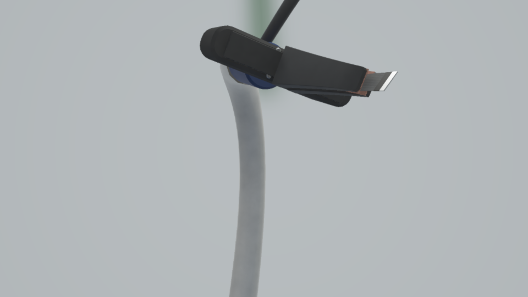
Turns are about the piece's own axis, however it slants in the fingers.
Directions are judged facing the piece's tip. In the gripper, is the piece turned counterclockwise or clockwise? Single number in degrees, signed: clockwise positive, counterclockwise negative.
19
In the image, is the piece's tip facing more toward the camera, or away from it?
toward
